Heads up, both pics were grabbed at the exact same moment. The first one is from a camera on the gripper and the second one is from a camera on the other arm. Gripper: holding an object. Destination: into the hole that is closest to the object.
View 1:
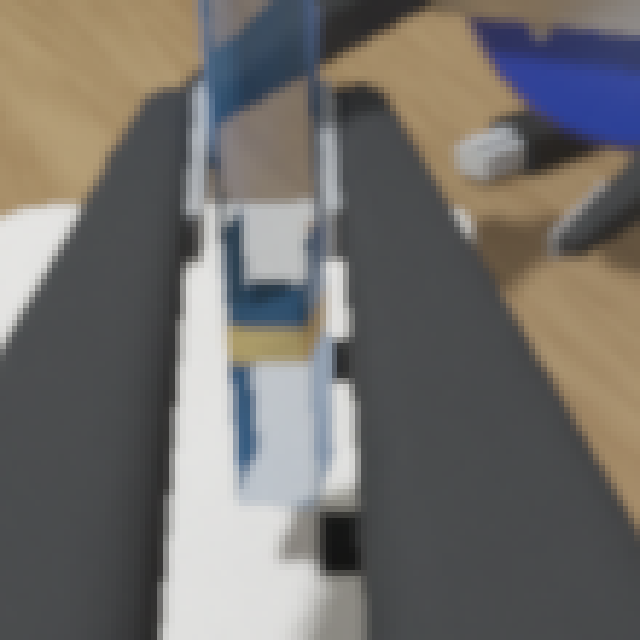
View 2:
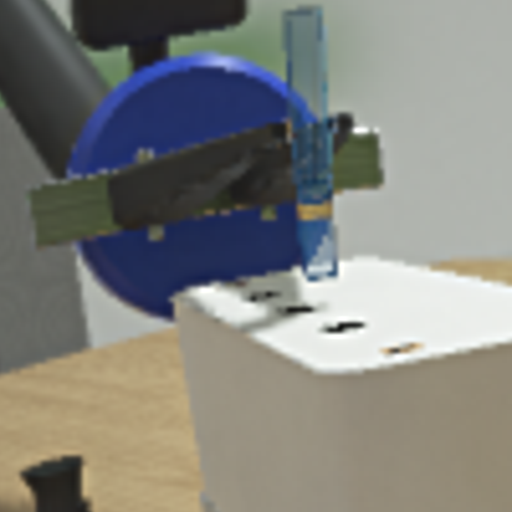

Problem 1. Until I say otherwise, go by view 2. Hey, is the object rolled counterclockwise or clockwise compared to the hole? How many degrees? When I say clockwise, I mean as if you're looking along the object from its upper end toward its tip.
clockwise, 11°
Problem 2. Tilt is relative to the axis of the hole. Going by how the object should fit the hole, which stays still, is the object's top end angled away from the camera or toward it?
The top end is angled 2 degrees toward the camera.
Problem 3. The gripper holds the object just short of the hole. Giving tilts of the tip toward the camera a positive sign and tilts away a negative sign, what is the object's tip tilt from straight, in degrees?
-2°
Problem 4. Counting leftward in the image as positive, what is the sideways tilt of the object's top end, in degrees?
-2°
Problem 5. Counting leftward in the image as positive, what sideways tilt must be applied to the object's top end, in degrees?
2°
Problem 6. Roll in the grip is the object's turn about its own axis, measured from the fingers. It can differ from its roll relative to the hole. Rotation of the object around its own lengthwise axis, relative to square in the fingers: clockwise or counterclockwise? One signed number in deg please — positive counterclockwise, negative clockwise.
-11
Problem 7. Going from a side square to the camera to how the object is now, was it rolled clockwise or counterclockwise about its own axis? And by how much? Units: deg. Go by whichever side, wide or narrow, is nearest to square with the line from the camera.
Unclear from this view: probably between 38° clockwise and 14° counterclockwise. I'd look again from closer, or from another side.
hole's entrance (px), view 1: (361, 540)
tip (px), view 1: (287, 481)
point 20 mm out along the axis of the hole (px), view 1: (360, 327)
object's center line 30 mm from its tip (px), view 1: (266, 133)
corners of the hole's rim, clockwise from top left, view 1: (315, 509), (403, 506), (410, 573), (317, 576)
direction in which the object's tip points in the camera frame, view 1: [0.06, 0.98, 0.21]
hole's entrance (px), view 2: (296, 310)
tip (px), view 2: (320, 276)
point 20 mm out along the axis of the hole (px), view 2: (284, 215)
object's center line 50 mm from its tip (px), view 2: (304, 38)
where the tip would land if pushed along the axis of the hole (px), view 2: (324, 305)
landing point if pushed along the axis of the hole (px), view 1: (289, 542)
